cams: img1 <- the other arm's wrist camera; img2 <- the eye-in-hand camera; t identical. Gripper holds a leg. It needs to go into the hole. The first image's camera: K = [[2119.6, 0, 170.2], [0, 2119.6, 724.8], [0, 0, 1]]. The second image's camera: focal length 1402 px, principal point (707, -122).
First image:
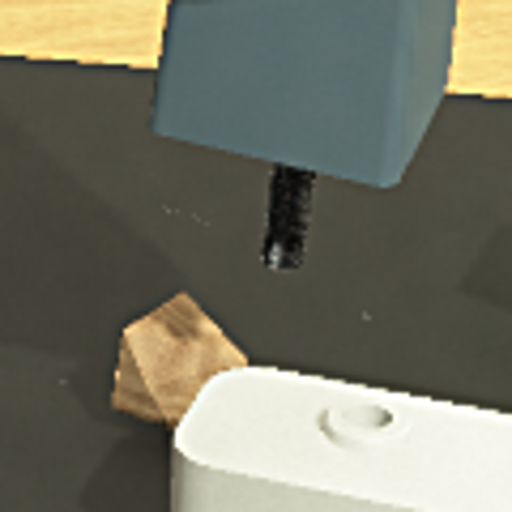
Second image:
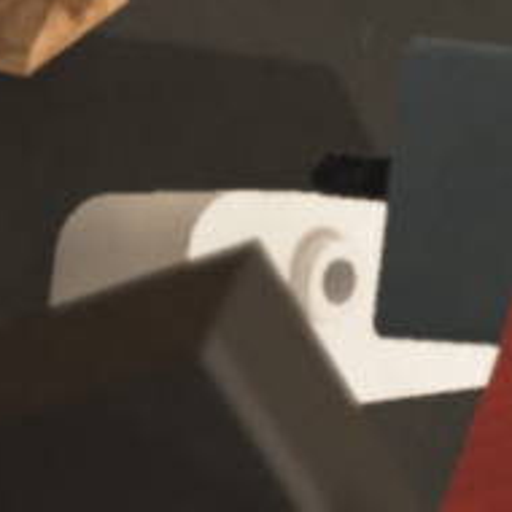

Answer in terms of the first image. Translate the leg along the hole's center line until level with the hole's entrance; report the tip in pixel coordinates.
(274, 347)
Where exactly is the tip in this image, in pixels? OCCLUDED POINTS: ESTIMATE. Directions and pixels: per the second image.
(325, 173)
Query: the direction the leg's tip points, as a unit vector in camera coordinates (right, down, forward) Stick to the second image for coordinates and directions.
[-0.89, 0.02, 0.46]
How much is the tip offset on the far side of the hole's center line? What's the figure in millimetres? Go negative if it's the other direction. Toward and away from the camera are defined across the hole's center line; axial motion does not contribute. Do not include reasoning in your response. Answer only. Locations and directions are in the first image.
17
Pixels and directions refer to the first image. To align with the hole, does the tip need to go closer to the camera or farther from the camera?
Closer
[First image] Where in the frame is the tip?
(281, 260)
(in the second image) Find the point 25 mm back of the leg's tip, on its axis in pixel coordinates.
(485, 188)
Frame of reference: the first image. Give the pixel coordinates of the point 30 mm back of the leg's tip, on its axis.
(308, 58)
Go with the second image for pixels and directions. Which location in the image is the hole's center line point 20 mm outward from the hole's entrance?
(448, 283)
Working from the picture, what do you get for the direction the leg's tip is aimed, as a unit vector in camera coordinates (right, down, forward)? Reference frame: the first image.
[-0.08, 0.71, 0.70]
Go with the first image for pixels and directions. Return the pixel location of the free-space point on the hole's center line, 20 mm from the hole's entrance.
(383, 281)
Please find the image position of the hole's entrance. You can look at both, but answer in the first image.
(368, 416)
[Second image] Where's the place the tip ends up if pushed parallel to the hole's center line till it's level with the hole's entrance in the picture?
(252, 175)
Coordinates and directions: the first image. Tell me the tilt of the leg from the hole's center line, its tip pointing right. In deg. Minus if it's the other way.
-3
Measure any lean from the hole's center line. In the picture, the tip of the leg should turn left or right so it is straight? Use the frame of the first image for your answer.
right
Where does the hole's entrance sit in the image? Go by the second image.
(339, 281)
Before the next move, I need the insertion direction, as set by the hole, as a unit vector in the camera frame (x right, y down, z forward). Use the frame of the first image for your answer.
[-0.04, 0.79, 0.62]
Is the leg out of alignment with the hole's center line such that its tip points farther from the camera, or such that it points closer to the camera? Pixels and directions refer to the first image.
Farther
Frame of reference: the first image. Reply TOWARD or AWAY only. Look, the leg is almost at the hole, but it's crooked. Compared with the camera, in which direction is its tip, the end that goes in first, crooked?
AWAY
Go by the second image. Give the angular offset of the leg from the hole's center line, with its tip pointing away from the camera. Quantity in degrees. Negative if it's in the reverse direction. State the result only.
-4
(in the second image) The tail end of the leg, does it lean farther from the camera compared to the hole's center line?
Yes
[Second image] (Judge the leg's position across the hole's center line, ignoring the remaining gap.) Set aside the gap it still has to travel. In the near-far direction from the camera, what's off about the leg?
It's too near the camera.
